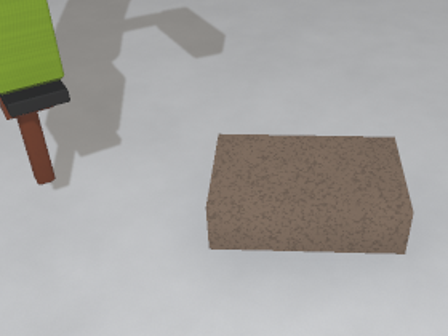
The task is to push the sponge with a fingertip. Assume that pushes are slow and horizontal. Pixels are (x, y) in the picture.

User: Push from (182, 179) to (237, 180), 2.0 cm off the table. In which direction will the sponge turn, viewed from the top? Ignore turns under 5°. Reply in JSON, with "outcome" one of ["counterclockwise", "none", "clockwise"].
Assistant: {"outcome": "none"}

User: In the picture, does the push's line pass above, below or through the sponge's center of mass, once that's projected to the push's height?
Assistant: Through it

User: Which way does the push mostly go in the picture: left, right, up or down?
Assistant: right
